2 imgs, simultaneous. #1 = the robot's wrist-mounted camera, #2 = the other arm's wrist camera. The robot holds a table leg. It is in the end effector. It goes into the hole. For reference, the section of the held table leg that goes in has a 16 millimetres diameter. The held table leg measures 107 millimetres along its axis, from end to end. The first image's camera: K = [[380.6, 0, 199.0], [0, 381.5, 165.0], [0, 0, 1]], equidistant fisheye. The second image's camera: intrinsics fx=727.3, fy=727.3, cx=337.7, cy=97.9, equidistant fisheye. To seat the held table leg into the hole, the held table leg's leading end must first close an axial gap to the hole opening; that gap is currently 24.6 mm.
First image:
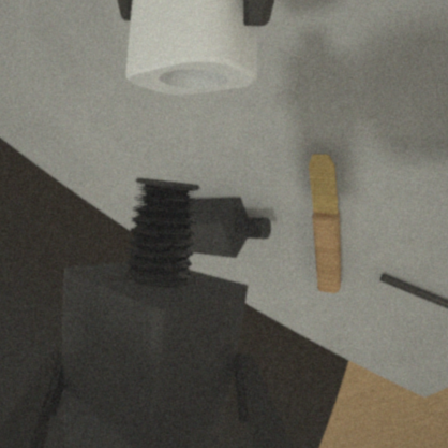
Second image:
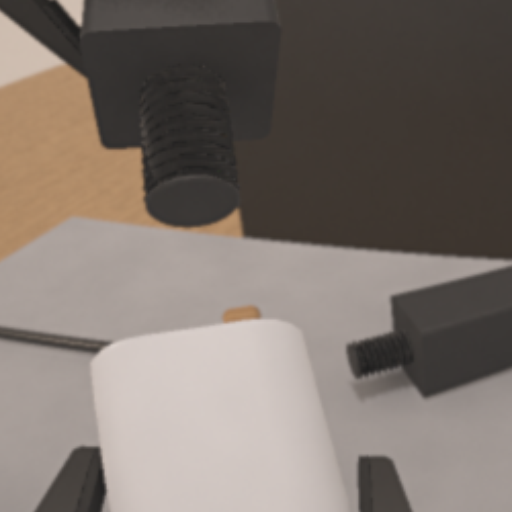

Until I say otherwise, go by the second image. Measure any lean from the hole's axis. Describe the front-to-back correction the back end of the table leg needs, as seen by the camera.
Leaning away from the camera
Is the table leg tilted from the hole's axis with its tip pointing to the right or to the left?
left
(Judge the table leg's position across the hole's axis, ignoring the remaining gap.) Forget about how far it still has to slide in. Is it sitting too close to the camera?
Yes
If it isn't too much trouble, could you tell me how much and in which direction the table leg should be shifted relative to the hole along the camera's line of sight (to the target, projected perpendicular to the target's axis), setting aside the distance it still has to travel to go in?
3 mm away from the camera
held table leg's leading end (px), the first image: x=168, y=181
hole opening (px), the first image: x=193, y=79
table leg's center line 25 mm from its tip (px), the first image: x=156, y=284
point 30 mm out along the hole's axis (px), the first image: x=188, y=204
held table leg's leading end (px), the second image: x=192, y=206
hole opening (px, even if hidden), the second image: x=190, y=359
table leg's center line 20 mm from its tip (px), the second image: x=184, y=107
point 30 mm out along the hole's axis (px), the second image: x=162, y=191
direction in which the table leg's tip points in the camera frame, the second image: [0.19, 0.78, -0.59]
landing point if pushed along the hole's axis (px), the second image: x=219, y=348
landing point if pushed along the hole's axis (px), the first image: x=172, y=79
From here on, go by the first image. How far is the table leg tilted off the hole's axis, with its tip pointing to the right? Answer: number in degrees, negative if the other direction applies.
+4.7
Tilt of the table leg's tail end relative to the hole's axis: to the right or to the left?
left
